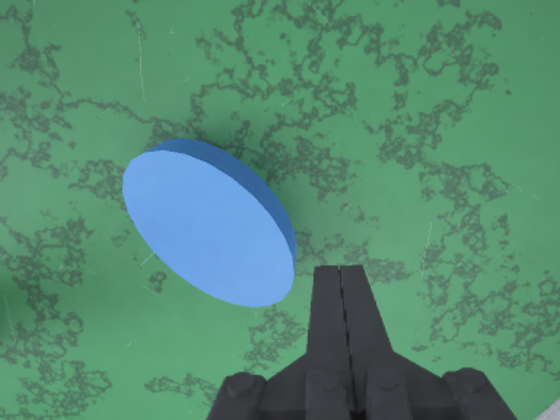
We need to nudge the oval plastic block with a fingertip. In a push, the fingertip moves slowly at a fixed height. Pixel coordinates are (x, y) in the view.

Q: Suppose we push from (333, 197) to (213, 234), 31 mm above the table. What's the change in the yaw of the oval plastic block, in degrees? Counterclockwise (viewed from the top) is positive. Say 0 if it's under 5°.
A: -22
